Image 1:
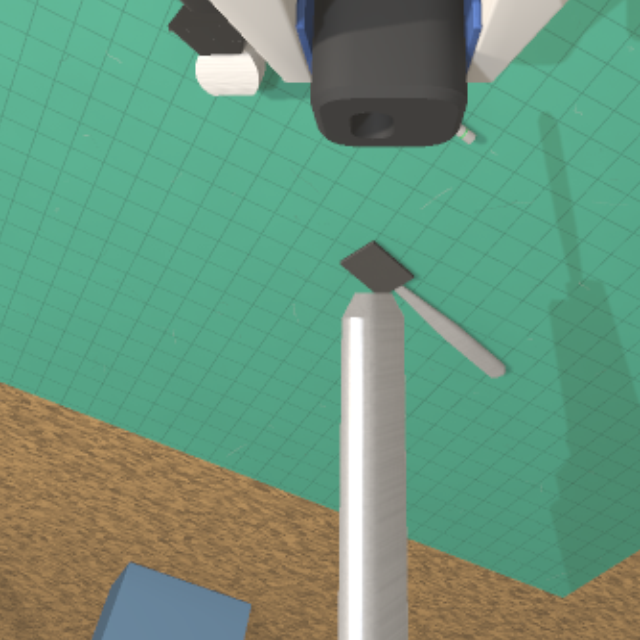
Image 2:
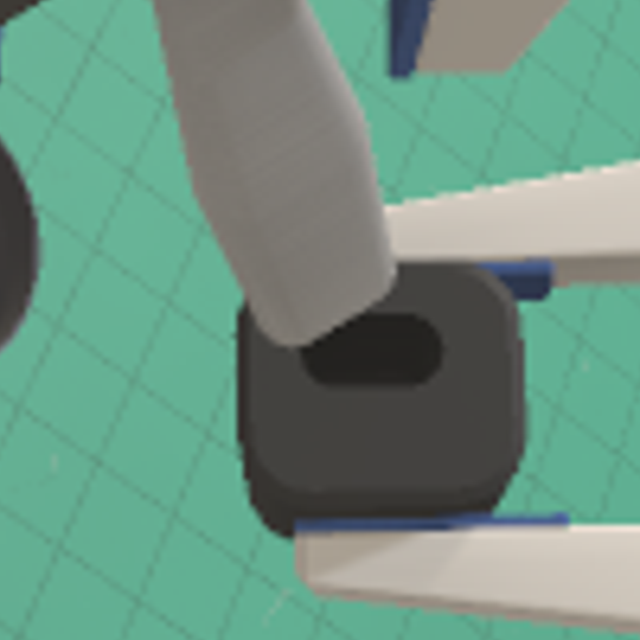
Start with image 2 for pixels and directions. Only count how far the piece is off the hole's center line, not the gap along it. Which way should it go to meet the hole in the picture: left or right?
Right
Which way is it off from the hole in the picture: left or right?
Left
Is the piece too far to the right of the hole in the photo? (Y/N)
N
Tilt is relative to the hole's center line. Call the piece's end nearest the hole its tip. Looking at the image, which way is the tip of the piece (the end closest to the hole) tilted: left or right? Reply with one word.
right
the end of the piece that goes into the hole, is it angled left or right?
right
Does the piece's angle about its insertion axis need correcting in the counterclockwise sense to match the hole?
No.
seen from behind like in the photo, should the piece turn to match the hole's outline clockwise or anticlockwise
clockwise
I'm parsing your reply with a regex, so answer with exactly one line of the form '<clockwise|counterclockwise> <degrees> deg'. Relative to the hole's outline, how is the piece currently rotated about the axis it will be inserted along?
counterclockwise 30 deg
